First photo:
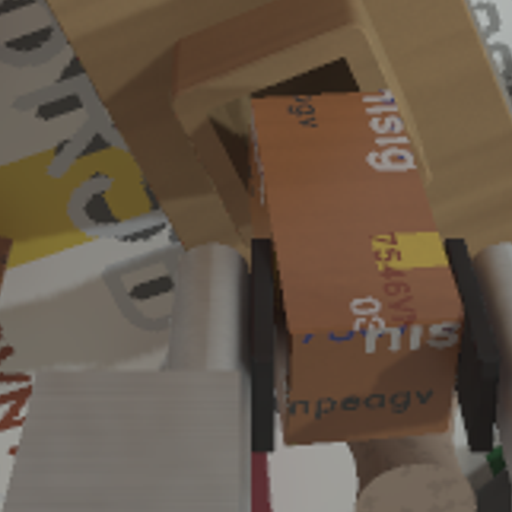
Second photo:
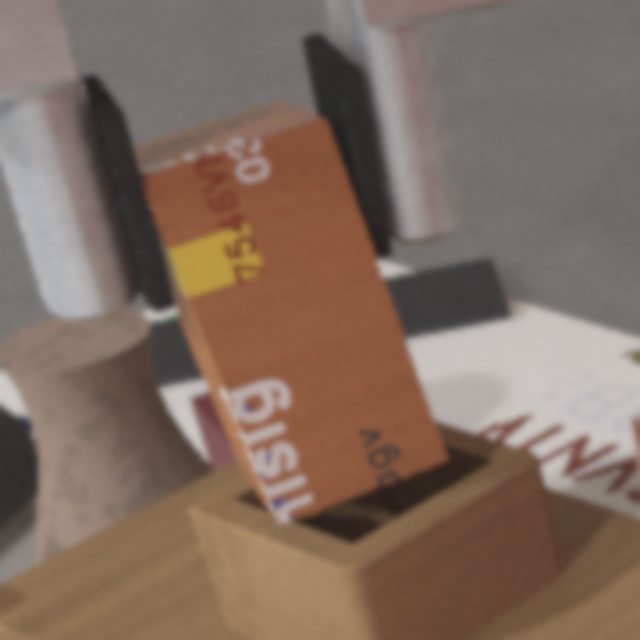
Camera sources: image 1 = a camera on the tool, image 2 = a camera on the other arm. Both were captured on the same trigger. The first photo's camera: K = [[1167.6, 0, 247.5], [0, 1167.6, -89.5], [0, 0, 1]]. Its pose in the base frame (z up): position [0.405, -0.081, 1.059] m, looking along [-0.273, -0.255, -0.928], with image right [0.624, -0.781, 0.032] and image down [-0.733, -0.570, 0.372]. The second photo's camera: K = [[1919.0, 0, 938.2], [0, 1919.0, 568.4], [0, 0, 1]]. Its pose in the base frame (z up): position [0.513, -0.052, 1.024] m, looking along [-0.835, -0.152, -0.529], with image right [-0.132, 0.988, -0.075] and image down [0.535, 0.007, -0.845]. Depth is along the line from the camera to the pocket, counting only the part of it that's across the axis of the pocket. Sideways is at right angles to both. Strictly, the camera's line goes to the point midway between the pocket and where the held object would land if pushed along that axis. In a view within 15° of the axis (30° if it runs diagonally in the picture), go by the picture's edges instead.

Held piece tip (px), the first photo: (318, 147)
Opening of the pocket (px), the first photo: (303, 143)
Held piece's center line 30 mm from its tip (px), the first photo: (361, 334)
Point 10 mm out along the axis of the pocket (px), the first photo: (309, 188)
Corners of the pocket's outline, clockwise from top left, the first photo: (204, 111), (344, 56), (398, 173), (264, 224)
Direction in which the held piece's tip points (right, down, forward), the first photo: [-0.10, -0.50, 0.86]
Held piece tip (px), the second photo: (345, 471)
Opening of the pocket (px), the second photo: (365, 479)
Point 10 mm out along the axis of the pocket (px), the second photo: (342, 396)
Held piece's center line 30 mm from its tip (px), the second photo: (241, 199)
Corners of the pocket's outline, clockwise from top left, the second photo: (233, 498), (375, 421), (495, 461), (352, 544)
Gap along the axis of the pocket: 2.0 mm
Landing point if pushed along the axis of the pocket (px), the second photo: (350, 487)
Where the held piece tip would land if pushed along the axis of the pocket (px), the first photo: (316, 138)

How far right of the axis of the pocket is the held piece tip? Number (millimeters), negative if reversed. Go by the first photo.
1.9

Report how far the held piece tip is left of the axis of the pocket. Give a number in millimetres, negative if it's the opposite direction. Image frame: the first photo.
-1.9

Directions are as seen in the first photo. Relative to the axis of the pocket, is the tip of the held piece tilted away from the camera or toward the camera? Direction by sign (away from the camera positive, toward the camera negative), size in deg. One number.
-9

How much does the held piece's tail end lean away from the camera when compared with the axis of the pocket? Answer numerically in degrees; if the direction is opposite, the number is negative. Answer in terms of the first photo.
9

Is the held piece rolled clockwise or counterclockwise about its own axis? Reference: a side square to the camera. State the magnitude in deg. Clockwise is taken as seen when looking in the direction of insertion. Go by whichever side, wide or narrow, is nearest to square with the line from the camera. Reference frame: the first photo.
Clockwise, 12 deg

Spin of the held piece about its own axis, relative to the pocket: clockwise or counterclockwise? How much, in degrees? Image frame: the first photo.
Clockwise, 24 deg

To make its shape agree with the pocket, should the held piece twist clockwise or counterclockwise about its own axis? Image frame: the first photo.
Counterclockwise

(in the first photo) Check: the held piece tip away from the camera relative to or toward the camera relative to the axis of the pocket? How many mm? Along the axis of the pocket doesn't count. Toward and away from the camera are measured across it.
Toward, 0.4 mm

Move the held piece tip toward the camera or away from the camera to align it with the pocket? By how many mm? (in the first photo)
Away, 0.4 mm

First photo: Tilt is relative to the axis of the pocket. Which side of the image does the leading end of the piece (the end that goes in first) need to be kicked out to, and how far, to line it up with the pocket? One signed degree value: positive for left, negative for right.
-3°

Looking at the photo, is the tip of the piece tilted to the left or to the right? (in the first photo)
To the left.

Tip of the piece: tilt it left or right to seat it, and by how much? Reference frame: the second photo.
Left by 5°
